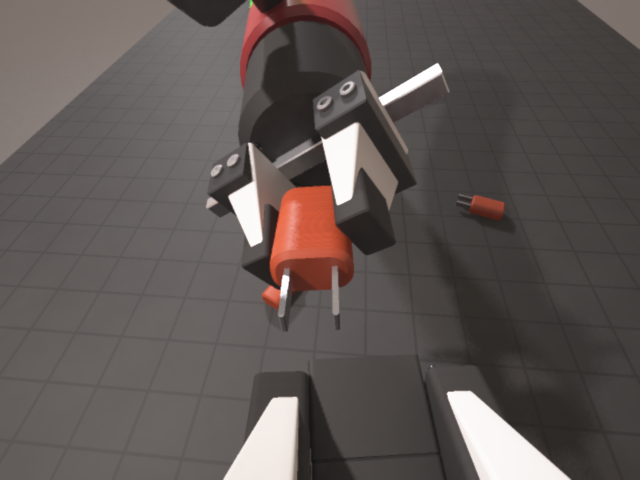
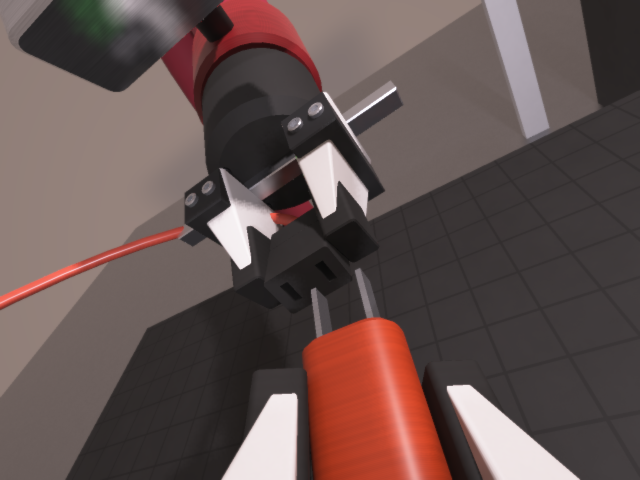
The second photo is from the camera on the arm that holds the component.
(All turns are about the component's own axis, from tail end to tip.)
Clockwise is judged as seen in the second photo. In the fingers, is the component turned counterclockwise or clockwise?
Counterclockwise
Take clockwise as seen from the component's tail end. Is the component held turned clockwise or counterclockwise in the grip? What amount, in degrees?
28° counterclockwise
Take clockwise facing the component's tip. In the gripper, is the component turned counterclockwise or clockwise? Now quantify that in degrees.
28° clockwise
